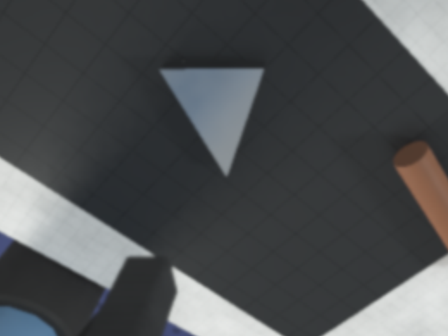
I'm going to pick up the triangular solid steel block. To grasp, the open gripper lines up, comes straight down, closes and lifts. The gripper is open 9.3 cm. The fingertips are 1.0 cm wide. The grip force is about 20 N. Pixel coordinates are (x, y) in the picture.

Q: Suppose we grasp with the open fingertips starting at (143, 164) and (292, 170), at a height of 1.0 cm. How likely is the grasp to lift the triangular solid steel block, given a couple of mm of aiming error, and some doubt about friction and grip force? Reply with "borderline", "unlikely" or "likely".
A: borderline
